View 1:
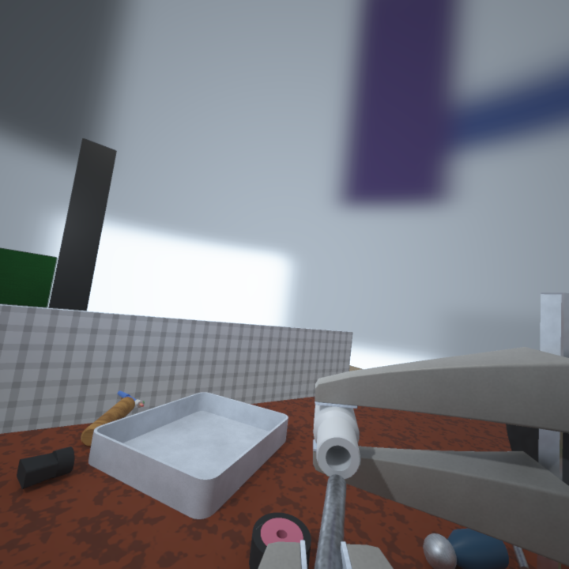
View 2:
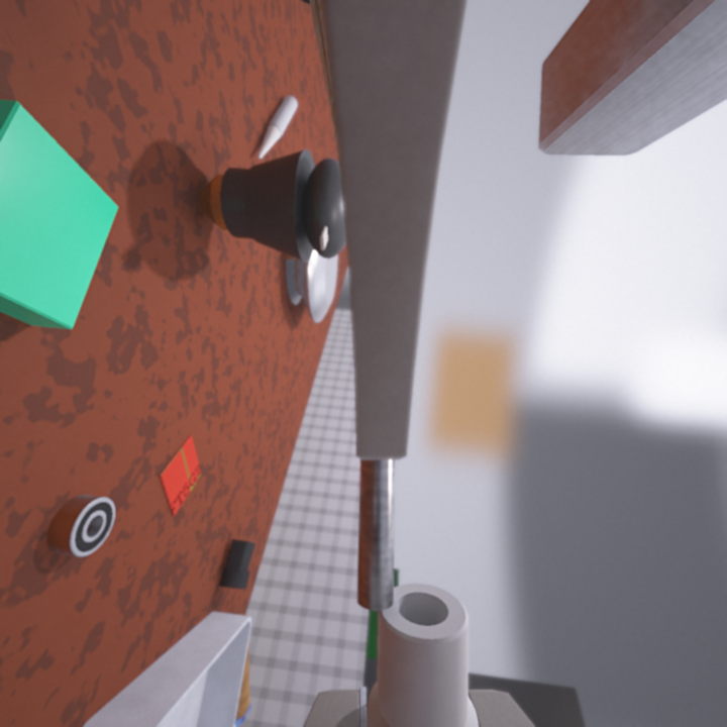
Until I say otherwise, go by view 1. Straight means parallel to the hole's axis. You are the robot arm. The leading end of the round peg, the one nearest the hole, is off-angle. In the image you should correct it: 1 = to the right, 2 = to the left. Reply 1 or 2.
2

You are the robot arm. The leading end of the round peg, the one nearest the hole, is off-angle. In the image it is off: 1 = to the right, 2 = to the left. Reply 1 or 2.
1

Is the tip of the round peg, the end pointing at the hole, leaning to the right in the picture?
Yes

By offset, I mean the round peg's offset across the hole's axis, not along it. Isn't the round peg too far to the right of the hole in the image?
No

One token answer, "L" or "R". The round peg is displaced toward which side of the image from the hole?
L

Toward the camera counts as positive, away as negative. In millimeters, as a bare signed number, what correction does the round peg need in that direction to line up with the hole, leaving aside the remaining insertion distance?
7.4

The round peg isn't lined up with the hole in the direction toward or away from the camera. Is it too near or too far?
Too far

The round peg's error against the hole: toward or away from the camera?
Away
